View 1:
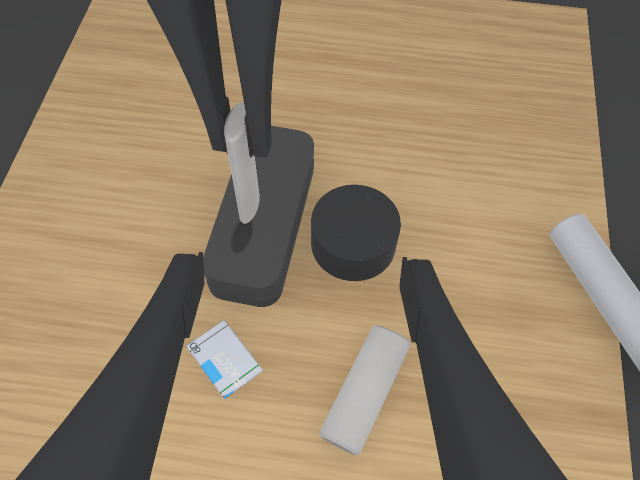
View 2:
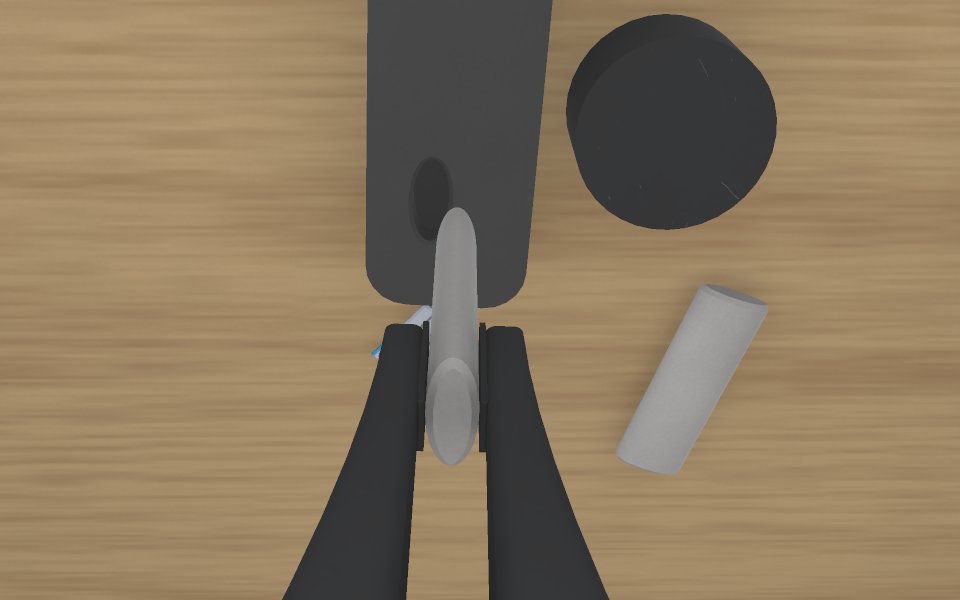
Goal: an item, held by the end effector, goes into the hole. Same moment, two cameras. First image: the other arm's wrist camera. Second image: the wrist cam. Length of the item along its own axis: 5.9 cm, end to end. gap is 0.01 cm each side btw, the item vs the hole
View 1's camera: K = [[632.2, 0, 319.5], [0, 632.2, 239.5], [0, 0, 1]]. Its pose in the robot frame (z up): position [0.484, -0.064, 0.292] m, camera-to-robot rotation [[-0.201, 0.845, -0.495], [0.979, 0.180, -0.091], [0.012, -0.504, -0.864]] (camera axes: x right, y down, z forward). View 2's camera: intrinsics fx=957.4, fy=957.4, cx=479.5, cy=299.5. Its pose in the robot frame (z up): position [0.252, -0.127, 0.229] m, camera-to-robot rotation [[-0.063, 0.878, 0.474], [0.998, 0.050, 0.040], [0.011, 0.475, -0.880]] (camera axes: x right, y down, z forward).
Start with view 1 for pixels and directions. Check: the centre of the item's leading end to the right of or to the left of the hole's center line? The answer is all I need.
Right
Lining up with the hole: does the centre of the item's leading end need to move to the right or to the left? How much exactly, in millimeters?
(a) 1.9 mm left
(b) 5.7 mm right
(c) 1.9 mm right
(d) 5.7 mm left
d
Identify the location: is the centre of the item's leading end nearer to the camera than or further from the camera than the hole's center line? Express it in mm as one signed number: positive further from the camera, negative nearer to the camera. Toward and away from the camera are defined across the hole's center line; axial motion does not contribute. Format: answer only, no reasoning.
-1.9
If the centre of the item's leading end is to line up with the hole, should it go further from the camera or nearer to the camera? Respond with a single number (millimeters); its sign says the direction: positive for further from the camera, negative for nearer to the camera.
1.9
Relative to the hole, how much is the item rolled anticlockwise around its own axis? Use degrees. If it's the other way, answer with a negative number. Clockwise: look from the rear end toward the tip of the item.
2
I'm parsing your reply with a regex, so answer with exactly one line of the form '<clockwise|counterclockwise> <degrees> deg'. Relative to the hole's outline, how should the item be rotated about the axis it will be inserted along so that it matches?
clockwise 2 deg
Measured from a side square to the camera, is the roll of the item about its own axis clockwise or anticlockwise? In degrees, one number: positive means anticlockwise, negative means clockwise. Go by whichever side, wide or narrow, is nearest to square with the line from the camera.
-20
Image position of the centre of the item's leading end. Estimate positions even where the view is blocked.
(249, 206)
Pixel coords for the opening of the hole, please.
(241, 233)
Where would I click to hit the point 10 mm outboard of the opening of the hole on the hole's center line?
(239, 223)
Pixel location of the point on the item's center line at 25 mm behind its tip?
(244, 173)
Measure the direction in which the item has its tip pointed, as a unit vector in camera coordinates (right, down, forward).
[-0.01, 0.50, 0.86]
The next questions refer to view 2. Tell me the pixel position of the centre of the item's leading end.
(456, 250)
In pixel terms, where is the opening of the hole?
(430, 202)
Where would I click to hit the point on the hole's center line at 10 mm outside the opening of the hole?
(429, 219)
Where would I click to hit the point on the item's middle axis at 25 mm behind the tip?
(454, 309)
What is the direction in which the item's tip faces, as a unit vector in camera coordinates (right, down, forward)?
[-0.01, -0.48, 0.88]
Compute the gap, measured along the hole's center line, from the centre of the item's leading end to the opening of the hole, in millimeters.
25.6
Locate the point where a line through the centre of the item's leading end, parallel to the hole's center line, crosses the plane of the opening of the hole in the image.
(457, 201)
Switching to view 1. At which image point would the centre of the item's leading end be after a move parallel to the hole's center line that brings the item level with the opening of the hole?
(254, 235)
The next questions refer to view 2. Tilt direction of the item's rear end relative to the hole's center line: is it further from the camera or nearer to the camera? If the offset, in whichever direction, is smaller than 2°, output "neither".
neither
